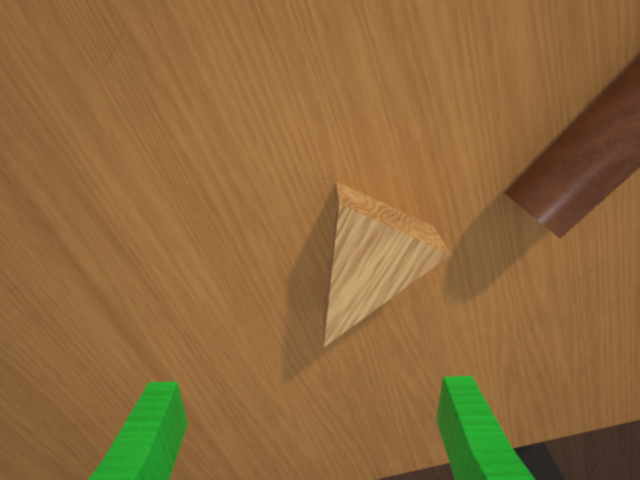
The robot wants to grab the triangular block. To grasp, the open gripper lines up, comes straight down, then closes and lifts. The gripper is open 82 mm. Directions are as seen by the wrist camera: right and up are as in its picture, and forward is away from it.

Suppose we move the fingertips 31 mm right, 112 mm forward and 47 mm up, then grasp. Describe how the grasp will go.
A finger hits the triangular block on the way in.

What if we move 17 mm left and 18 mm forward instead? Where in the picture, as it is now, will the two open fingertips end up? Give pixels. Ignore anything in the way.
(154, 383) and (377, 378)

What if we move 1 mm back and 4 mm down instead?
(181, 416) and (440, 411)

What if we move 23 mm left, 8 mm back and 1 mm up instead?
(99, 411) and (371, 406)

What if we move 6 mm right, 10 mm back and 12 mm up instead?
(190, 376) and (469, 371)
